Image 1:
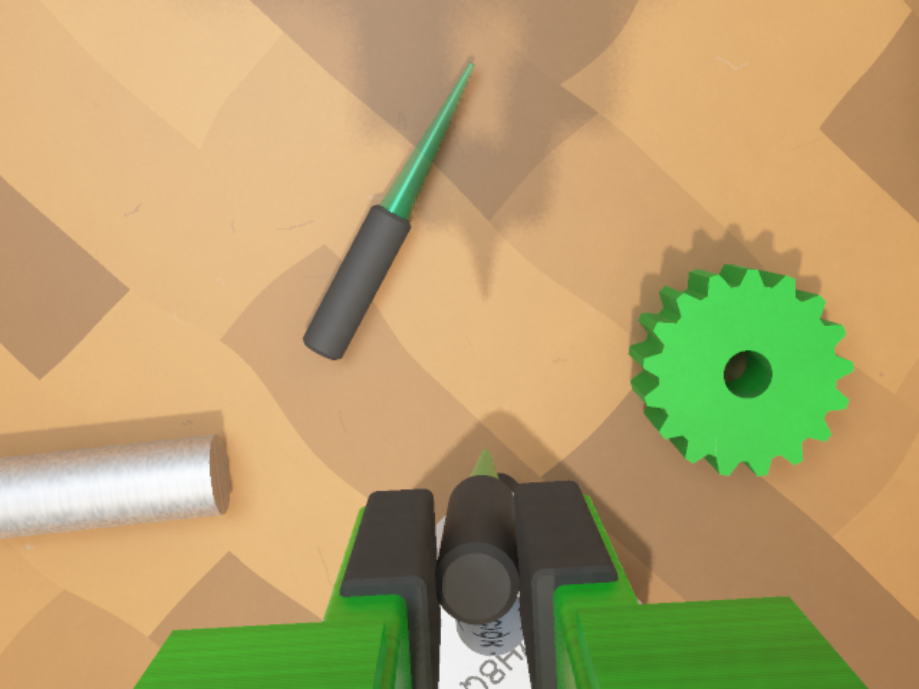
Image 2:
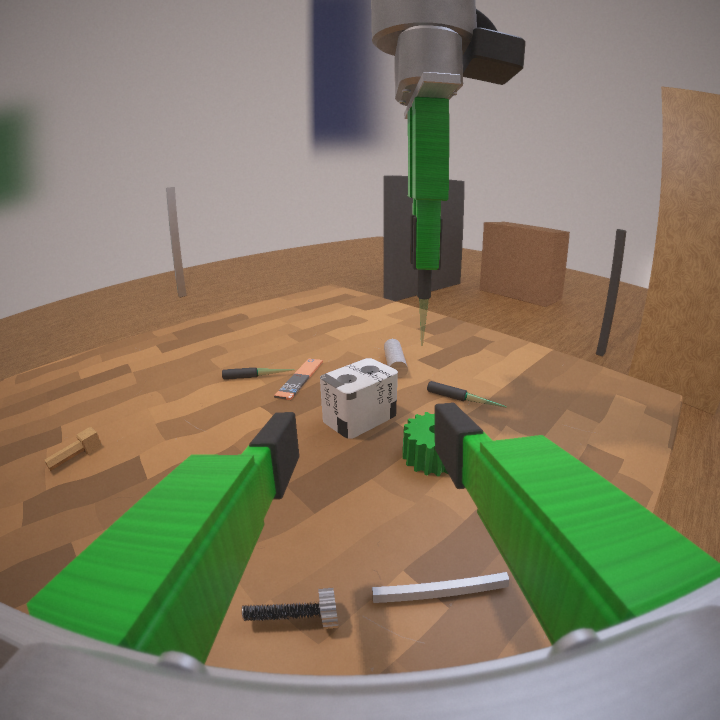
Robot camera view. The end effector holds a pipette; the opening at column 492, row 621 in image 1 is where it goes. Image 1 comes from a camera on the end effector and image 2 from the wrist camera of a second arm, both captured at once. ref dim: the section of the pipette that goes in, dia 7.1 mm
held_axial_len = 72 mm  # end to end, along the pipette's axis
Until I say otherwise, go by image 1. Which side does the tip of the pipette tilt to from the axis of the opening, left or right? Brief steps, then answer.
Tip at (486, 453)
50 mm back along its center line: (480, 532)
If it were straight, that would be at (490, 532)
The difference has a component of 10.3 px left
At about 7.46 px/mm, that's 10.3 / 7.46 = 1.4 mm
Its rear end leans asin(1.4 / 50) = 2° that way, so its tip points right
Final answer: right

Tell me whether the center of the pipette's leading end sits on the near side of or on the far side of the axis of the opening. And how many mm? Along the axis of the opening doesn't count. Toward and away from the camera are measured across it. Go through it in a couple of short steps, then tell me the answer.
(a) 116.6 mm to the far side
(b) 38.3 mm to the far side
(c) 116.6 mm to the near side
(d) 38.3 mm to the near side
Image 1: tip at (486, 453), opening at (492, 621)
Image 2: tip at (421, 345), opening at (370, 369)
Let g be the gap along the axis, d the offset away from image 1's camera, and s the offset to the right in image 1
s ≈ 0.5 mm
In image 1 it looks -29.1 mm out along the axis: 0.35 g + 0.94 d = -29.1
In image 2 it looks 17.5 mm out along the axis: 0.9 g - 0.44 s = 17.5
Solving: g = 19.7 mm, d = -38.3 mm
Final answer: d
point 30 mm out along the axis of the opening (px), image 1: (495, 683)
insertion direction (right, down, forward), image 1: [0.01, -0.12, 0.99]
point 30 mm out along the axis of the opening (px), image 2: (369, 332)
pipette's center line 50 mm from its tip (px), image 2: (424, 279)
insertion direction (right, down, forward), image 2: [0.01, 0.91, 0.42]
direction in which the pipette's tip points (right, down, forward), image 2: [0.01, 0.92, 0.39]
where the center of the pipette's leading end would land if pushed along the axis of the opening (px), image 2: (420, 369)
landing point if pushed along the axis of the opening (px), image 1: (484, 431)

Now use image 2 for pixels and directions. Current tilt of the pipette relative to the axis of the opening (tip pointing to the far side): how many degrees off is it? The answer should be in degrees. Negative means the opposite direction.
-2

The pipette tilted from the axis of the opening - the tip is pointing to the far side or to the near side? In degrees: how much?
near side, 2°
